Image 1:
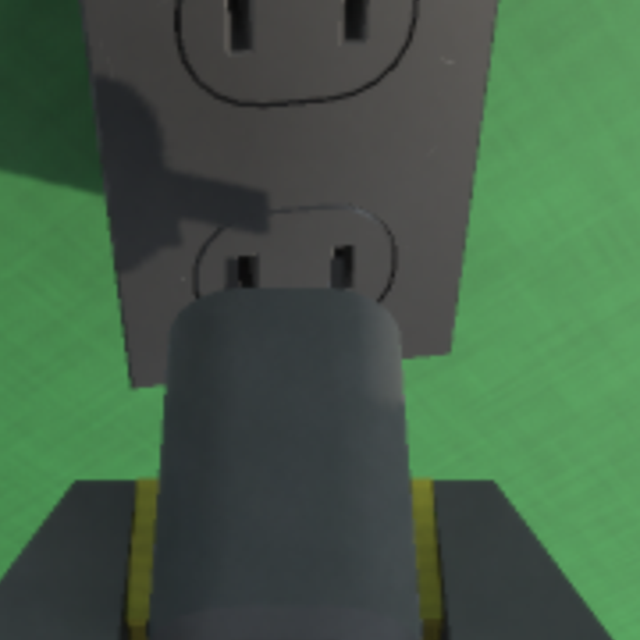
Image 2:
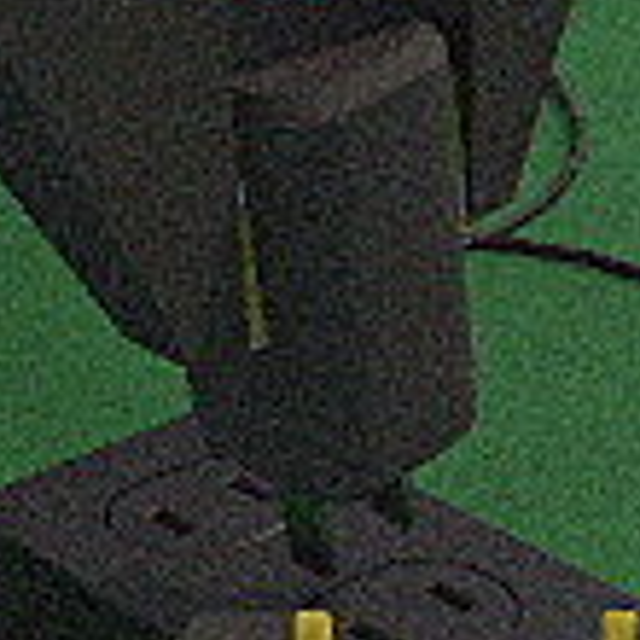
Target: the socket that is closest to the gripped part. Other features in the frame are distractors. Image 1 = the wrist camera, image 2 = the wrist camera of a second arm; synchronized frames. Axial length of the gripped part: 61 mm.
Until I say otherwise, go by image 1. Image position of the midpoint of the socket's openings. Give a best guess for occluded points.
(295,274)
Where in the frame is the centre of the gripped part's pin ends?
(284,275)
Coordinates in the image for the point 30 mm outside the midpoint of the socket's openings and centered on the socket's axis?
(334,444)
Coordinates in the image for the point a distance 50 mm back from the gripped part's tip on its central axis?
(284,612)
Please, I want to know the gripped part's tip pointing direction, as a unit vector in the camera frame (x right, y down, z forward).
[0.00, -0.81, 0.58]
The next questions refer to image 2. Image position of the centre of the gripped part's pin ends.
(354,544)
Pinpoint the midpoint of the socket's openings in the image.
(410,615)
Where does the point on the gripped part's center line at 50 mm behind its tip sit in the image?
(298,141)
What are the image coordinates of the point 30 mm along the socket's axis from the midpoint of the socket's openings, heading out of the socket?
(412,379)
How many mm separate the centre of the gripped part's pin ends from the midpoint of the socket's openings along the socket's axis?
8 mm
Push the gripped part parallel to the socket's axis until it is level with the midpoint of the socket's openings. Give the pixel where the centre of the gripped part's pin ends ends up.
(354,601)
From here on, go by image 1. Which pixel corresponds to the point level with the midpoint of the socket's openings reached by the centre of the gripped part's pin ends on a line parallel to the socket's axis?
(275,235)
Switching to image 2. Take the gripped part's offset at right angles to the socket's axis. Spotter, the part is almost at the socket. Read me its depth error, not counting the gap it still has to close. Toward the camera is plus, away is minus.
-3 mm
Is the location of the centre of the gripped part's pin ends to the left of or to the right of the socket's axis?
left
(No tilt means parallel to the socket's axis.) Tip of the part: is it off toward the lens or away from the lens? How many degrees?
Away from the lens, 6°
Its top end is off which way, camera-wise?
Toward the camera.
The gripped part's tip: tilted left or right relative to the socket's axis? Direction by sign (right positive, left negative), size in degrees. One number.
6
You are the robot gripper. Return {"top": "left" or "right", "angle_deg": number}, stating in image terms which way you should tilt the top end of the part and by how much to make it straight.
{"top": "right", "angle_deg": 6}
